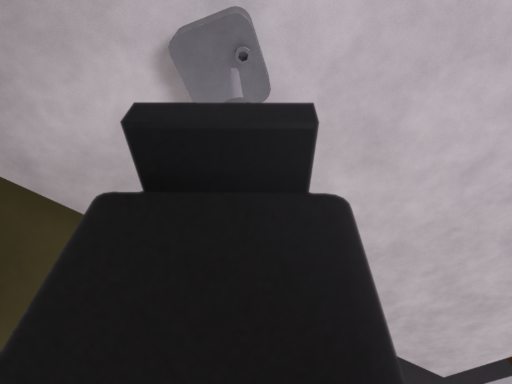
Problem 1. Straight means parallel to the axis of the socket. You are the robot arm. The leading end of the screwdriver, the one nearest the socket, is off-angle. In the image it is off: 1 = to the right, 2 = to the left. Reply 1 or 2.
2
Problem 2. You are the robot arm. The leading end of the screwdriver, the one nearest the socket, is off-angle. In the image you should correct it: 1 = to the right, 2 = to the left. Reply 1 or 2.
1
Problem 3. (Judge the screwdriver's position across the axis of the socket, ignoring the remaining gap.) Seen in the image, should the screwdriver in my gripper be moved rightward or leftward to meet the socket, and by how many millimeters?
Rightward, 6 mm
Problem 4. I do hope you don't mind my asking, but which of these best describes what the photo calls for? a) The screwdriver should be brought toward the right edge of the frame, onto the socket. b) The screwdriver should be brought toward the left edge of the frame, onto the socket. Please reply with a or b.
a
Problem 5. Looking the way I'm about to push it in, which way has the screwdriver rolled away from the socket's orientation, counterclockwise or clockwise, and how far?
Clockwise, 18°.
